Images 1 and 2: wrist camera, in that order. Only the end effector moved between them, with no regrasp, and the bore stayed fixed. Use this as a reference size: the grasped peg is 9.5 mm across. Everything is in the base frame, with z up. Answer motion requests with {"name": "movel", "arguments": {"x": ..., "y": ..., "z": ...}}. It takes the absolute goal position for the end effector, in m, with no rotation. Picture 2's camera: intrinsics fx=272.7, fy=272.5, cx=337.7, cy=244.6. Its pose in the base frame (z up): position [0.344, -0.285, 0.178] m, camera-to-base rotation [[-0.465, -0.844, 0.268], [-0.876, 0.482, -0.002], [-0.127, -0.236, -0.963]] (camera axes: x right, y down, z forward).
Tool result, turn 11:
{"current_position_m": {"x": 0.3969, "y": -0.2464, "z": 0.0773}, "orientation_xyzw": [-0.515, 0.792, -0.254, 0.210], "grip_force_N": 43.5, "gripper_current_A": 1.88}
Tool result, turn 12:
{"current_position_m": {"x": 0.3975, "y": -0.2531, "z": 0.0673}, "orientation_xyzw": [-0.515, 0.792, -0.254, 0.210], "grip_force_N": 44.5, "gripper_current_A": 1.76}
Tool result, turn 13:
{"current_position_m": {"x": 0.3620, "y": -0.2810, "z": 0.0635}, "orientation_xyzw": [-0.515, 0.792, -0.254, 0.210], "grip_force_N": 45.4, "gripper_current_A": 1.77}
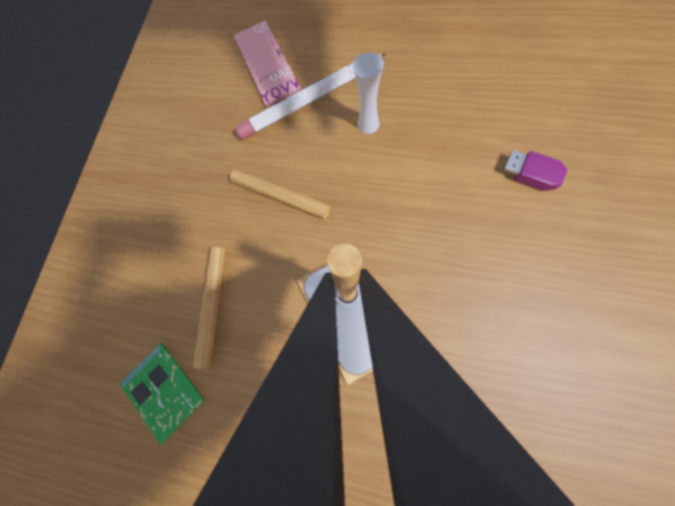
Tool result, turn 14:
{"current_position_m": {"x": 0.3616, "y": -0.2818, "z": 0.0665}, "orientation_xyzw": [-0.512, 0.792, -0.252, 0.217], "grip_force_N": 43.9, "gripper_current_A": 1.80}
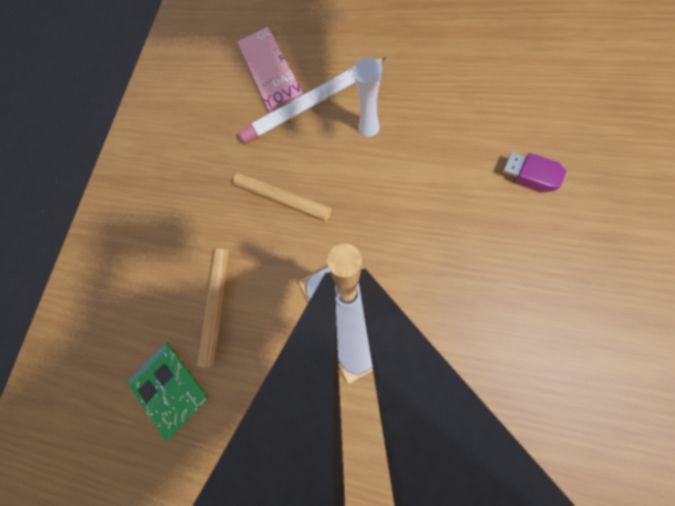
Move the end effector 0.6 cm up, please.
{"name": "movel", "arguments": {"x": 0.3616, "y": -0.2818, "z": 0.0725}}

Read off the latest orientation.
[-0.512, 0.792, -0.252, 0.217]
